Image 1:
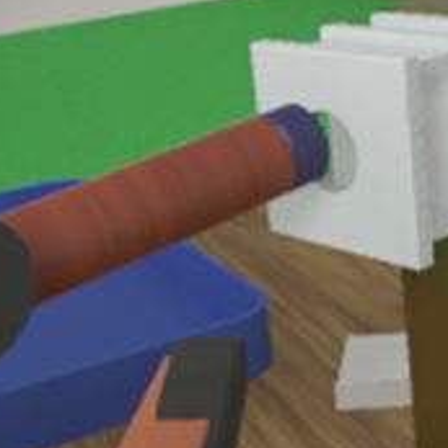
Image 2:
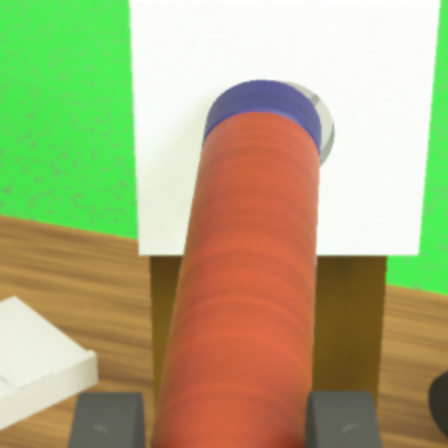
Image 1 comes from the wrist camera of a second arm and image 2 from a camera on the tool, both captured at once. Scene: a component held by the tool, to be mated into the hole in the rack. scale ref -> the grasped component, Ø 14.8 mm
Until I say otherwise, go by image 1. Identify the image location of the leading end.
x=306, y=140

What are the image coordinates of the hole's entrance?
x=327, y=152

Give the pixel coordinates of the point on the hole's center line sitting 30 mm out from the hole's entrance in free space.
x=193, y=198

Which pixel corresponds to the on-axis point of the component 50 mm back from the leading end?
x=52, y=246

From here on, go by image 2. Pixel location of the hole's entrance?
x=275, y=134

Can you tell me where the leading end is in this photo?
x=263, y=126

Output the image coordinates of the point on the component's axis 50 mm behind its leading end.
x=235, y=394

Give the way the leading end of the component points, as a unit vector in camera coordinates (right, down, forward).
[0.05, -0.59, 0.81]

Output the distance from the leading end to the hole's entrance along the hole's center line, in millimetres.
3.1 mm

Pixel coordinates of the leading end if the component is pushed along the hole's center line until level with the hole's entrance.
x=263, y=115

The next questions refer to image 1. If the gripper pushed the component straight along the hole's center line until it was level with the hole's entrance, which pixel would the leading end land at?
x=319, y=136

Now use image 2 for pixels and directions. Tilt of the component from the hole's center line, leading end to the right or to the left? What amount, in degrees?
right, 5°

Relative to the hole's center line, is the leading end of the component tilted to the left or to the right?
right

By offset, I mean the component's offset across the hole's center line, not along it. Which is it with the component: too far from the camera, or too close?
Too close to the camera, 2.9 mm.

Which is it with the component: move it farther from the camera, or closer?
Move it farther from the camera, 2.9 mm.

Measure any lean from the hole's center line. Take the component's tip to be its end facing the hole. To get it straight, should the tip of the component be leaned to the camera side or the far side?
Lean it 5° to the far side.

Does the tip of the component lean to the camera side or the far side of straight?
It leans to the camera side, by 5°.
